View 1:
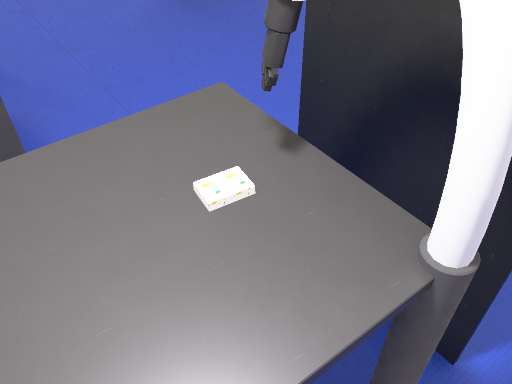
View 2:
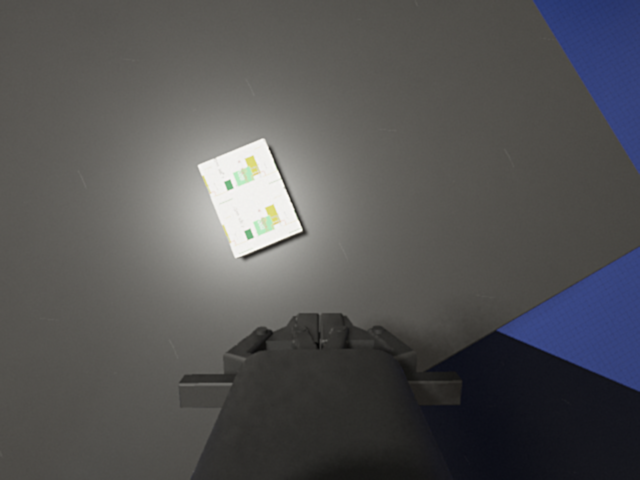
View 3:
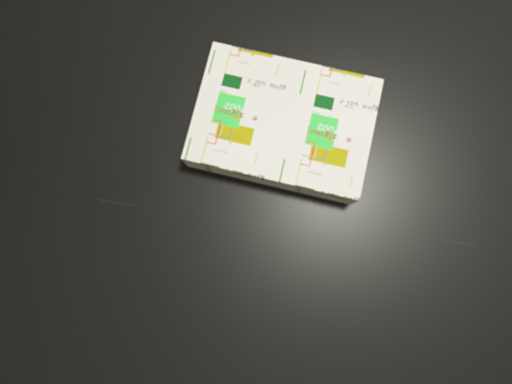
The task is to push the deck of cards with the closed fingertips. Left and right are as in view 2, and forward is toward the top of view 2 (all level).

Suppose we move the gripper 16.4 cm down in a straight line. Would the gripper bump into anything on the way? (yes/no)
no
